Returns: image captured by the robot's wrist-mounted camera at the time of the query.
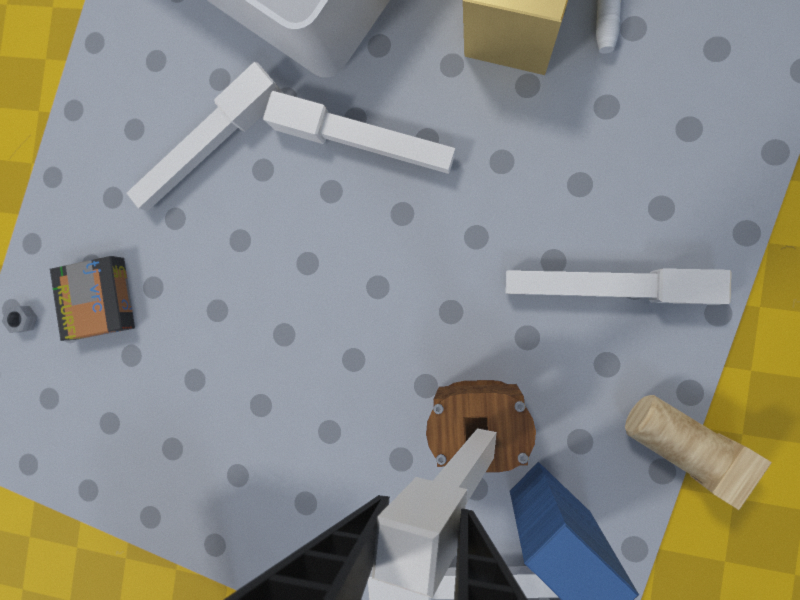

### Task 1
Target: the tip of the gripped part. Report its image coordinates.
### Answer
[485, 443]

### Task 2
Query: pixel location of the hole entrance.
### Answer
[476, 432]

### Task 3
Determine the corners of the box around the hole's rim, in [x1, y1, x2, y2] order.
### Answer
[464, 417, 489, 447]

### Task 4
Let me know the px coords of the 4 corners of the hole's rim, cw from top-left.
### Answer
[464, 418], [487, 417], [489, 447], [466, 447]

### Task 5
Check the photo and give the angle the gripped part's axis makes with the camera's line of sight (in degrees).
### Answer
19°

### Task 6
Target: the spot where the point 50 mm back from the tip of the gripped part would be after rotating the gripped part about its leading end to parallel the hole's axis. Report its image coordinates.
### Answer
[490, 489]

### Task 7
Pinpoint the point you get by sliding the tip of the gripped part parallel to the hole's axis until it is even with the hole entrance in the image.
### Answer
[485, 440]

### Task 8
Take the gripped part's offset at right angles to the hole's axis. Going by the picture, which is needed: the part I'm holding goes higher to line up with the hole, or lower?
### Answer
higher

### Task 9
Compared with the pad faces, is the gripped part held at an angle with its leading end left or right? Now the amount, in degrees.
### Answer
Right, 12°

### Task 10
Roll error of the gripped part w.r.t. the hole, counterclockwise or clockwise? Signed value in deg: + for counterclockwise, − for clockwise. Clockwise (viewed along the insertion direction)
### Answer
-9

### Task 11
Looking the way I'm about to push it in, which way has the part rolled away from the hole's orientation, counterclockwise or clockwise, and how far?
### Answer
Clockwise, 9°.

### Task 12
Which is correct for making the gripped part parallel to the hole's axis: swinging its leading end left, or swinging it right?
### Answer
Left

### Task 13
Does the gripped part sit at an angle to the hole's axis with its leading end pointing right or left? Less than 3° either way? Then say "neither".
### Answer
Right

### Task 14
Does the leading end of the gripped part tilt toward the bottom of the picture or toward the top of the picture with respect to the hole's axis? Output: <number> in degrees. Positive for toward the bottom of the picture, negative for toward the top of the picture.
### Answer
-1

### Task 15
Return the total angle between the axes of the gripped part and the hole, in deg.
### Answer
13°
